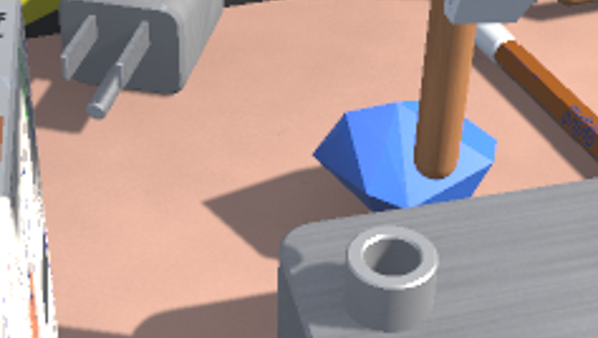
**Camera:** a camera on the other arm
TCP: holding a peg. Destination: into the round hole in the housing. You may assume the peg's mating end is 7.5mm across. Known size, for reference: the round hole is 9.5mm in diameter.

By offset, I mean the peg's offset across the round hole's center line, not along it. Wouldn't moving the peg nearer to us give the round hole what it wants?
Yes

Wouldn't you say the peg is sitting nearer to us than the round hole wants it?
No

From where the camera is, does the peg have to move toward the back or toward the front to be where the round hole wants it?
front

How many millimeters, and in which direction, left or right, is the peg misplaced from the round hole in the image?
5.8 mm, right
